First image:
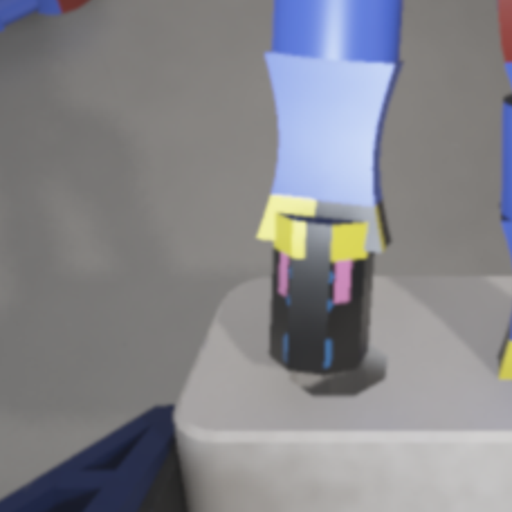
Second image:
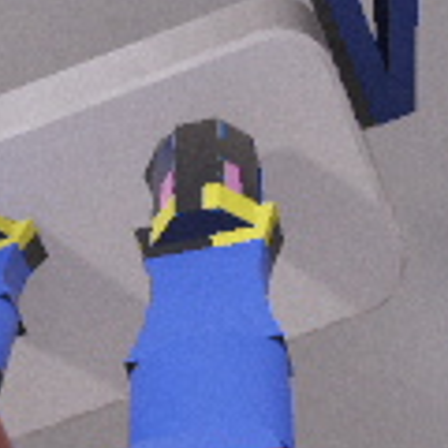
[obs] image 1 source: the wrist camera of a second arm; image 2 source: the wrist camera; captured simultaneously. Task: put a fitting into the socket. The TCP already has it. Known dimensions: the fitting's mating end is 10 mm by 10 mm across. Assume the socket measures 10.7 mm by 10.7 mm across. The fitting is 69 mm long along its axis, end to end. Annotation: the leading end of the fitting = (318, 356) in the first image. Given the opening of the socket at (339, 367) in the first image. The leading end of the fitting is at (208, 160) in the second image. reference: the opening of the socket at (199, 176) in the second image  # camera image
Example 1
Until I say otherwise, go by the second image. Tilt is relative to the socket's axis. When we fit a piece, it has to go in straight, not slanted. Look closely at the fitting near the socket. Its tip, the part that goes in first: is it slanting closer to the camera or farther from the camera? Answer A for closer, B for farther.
A
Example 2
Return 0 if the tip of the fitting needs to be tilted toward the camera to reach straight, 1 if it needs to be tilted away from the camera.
1
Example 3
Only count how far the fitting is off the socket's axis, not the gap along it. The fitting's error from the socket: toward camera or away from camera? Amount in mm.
Toward camera, 2.7 mm.
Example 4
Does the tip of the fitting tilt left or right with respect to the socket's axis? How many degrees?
Left, 0.7°
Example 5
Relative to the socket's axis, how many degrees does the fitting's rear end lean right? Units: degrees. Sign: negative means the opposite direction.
0.7
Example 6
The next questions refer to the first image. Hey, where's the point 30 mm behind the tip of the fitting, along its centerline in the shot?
(333, 84)
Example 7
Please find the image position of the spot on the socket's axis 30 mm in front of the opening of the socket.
(323, 119)
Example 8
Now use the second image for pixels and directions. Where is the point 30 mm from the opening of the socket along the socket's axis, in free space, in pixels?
(196, 289)
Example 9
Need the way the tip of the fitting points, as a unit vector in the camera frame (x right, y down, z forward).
[0.00, -0.51, 0.86]
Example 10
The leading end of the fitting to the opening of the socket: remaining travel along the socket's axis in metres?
0.0029 m
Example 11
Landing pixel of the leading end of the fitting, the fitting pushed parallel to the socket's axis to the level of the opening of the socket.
(208, 151)
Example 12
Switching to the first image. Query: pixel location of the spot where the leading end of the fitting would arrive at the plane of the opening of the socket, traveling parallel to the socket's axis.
(320, 379)
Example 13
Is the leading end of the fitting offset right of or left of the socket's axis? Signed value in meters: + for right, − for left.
-0.0022
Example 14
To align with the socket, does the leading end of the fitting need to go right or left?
Right
